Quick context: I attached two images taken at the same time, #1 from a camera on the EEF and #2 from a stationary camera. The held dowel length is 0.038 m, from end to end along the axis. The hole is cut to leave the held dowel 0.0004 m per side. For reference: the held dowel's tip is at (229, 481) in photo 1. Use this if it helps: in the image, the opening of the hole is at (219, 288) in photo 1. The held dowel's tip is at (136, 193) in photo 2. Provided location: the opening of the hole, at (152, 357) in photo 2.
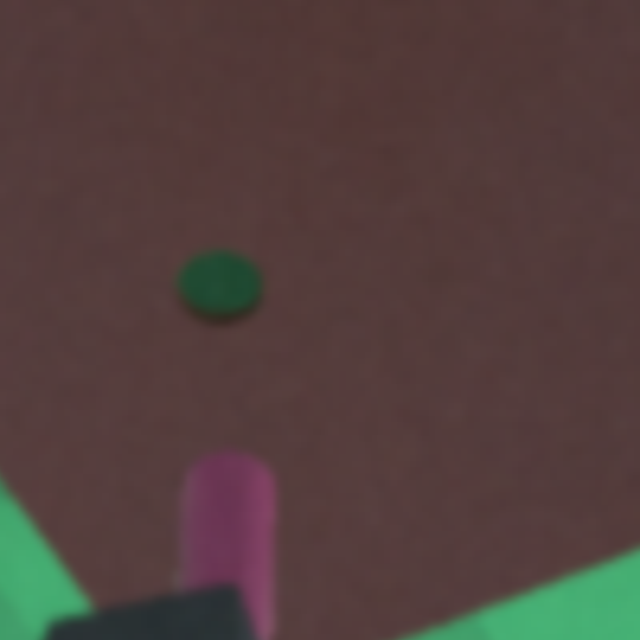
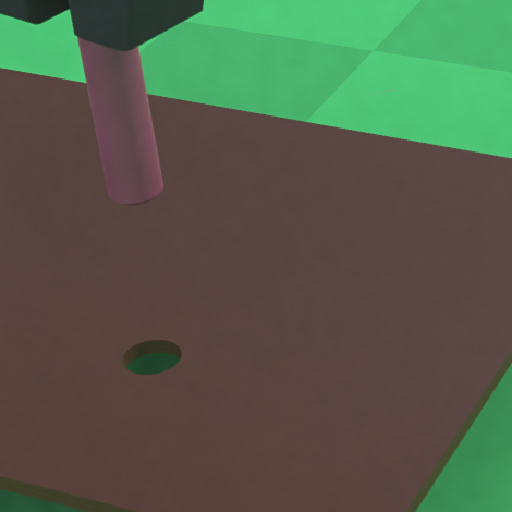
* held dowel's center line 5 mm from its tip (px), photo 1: (227, 532)
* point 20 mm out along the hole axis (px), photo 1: (217, 466)
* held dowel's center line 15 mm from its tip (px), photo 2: (112, 64)
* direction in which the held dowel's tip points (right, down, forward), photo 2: [0.05, 0.84, 0.54]
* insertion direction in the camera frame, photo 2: [0.02, 0.85, 0.53]
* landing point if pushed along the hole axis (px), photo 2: (161, 357)
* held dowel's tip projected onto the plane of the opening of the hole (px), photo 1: (230, 297)

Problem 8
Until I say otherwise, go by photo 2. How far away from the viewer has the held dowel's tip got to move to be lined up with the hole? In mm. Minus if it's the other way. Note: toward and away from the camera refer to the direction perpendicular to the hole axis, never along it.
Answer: 0.3

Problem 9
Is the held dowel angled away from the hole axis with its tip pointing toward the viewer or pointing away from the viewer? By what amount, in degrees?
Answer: away, 0.4 degrees

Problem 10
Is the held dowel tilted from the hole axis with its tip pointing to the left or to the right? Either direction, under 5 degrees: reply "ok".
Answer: ok

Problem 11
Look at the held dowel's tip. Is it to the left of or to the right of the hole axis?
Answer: right

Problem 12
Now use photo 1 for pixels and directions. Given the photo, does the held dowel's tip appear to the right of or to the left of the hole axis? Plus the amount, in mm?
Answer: right, 0.8 mm

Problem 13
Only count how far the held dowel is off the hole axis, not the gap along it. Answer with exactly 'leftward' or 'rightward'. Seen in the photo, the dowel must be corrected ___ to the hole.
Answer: leftward
